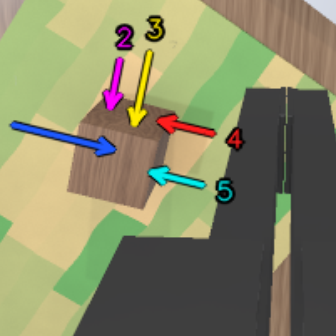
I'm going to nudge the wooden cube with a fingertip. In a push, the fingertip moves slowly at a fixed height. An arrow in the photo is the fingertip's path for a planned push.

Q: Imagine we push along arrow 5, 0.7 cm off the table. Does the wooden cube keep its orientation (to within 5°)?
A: No
